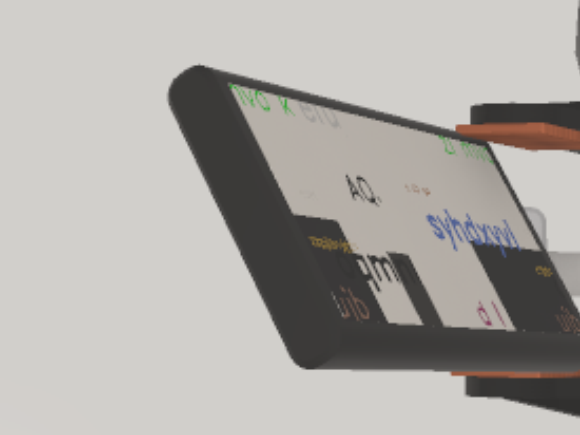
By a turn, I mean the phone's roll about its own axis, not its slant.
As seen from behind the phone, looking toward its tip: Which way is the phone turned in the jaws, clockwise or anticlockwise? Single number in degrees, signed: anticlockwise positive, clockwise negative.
-31
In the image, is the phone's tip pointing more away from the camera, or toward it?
toward
